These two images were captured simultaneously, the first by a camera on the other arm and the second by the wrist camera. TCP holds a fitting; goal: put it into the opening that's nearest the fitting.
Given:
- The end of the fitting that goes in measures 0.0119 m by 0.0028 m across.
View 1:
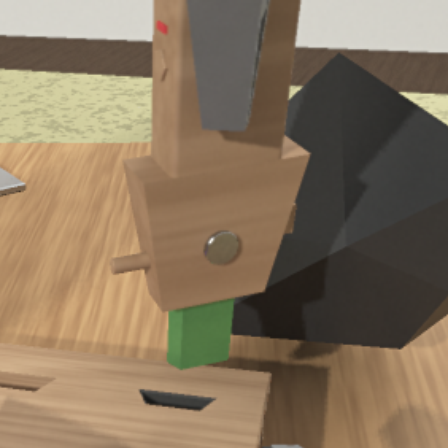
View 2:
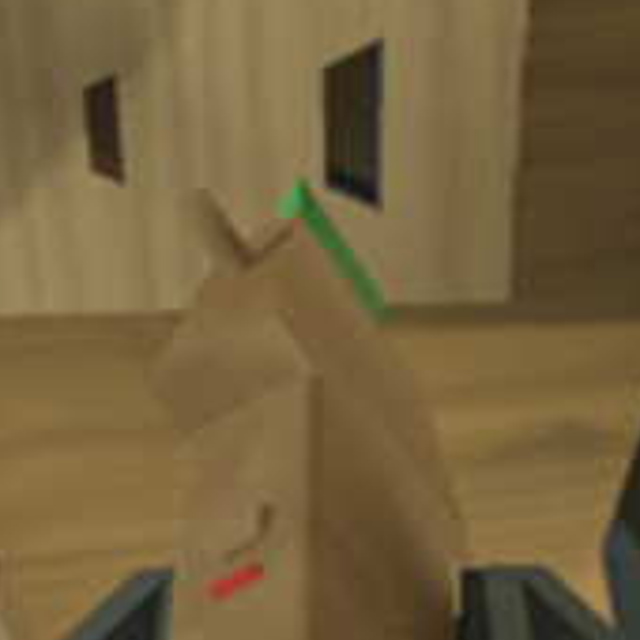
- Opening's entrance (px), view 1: (174, 400)
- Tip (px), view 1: (201, 361)
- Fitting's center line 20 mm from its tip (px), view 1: (208, 258)
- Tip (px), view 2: (326, 242)
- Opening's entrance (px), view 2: (353, 128)
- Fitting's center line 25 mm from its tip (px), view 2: (325, 407)
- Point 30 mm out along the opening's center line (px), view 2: (386, 299)
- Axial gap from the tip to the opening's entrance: 11.1 mm
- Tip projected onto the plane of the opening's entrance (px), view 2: (317, 182)
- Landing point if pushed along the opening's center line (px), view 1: (197, 412)
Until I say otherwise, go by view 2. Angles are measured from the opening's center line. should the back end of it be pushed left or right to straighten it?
right
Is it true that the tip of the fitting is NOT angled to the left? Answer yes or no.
yes
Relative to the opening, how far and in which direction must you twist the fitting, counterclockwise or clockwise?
Twist it 32° clockwise.
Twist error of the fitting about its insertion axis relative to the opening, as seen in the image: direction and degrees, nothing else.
counterclockwise 32°
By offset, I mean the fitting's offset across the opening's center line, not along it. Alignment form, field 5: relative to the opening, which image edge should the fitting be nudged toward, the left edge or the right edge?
Right edge
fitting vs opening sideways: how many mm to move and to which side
3.7 mm, right
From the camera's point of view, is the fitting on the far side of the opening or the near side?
The far side
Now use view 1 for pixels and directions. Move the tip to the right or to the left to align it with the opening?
Left
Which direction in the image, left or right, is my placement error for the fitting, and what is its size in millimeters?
Right, 4.3 mm
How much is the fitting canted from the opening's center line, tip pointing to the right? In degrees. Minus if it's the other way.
0
